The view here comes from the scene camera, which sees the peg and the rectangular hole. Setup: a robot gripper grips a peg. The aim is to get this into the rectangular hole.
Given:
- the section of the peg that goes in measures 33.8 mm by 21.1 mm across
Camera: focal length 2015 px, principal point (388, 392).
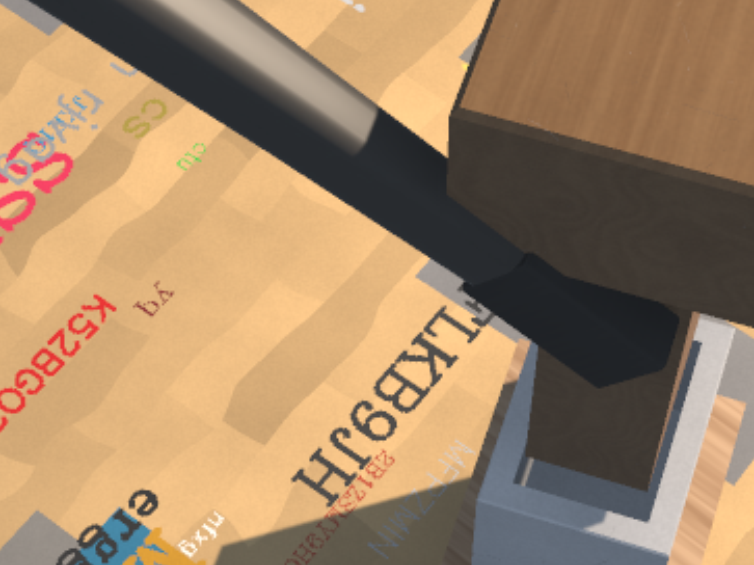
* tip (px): (612, 388)
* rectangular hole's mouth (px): (609, 411)
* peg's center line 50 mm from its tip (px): (643, 232)
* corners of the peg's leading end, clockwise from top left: (580, 290), (697, 322), (647, 492), (524, 456)
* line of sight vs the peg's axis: 28°
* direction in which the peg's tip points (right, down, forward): [0.01, 0.46, 0.89]
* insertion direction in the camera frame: [0.00, 0.46, 0.89]
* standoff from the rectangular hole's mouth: 6.2 mm
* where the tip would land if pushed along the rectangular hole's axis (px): (609, 405)
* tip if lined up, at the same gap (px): (612, 394)
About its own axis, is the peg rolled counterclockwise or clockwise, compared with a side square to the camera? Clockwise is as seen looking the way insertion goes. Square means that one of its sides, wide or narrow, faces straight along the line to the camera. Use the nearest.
clockwise
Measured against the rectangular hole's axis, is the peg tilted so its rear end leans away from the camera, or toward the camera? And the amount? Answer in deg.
0°
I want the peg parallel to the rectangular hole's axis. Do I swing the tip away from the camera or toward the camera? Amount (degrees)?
0°
